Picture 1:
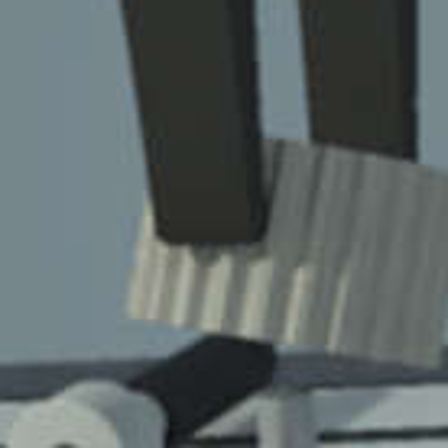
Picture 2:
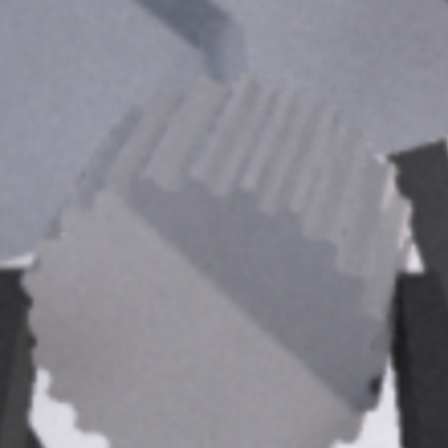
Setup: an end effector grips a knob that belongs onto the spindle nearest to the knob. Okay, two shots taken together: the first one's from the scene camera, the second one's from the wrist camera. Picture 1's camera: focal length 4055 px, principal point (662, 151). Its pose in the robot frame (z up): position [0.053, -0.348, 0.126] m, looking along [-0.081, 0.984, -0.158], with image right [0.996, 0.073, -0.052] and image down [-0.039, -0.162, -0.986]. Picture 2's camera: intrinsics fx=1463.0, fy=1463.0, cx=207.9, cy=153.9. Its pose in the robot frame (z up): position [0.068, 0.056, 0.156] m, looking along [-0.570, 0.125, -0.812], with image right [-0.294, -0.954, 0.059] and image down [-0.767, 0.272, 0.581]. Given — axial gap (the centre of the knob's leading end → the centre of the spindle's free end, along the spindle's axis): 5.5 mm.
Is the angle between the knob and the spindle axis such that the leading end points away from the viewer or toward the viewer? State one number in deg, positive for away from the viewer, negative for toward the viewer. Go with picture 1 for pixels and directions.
-12
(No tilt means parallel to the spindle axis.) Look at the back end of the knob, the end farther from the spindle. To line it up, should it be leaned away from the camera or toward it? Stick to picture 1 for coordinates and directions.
Toward it
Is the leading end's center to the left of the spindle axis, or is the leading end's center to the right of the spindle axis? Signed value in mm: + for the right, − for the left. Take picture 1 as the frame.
0.1
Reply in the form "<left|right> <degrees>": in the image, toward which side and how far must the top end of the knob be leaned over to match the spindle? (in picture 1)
left 14
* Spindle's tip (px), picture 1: (285, 393)
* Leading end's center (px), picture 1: (282, 343)
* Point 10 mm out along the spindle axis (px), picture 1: (278, 302)
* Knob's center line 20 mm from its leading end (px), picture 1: (314, 161)
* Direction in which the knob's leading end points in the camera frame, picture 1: [-0.17, 0.98, -0.07]
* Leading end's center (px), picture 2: (246, 224)
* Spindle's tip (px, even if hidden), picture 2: (242, 193)
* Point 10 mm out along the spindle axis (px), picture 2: (250, 253)
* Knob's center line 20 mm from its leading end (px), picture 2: (200, 336)
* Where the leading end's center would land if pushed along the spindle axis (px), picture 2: (242, 192)
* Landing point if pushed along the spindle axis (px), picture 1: (286, 393)
